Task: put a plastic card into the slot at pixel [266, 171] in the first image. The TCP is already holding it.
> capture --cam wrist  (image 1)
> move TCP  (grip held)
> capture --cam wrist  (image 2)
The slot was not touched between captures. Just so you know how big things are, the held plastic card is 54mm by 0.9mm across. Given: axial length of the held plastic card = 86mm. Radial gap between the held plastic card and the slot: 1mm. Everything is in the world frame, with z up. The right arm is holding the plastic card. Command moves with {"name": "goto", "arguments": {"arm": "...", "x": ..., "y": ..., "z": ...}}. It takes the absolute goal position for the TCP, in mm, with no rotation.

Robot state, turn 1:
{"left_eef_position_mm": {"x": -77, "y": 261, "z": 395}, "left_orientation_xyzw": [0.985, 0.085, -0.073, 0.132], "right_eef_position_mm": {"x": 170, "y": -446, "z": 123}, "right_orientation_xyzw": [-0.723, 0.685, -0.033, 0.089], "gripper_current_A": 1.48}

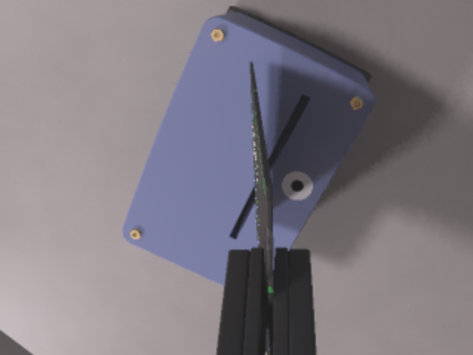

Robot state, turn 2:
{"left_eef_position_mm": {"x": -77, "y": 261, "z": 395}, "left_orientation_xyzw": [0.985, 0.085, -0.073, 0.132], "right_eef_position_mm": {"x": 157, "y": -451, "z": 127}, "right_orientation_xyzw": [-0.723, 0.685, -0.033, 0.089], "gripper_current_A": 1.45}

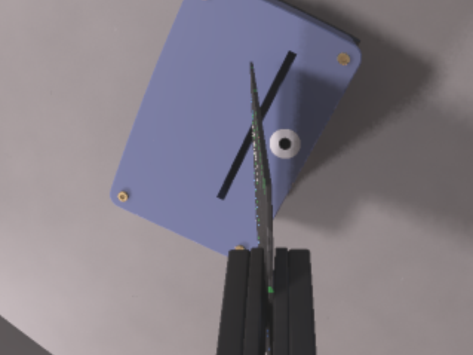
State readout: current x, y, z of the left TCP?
{"x": -77, "y": 261, "z": 395}
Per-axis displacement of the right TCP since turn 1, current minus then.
{"x": -13, "y": -5, "z": 4}
